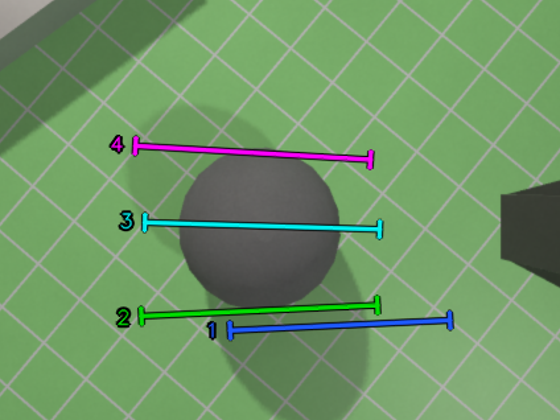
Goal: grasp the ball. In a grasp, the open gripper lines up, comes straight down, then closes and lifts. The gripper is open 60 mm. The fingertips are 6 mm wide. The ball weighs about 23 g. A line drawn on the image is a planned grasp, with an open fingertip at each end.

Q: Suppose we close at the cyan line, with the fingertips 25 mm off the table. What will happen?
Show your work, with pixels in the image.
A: Open fingertips: [144, 222] and [379, 229]
Way in: clear.
The fingers overlap it by 17 mm from their tips.
Width at the pads: 40 mm
Once gripped, the pads press on it about 10° from head-on.
Weight: about 23 g
Center of mass: [259, 228], 1 mm horizontally from the middle of where it's gripped
The pads can hold that.
Answer: It's held firmly, and lifts cleanly.
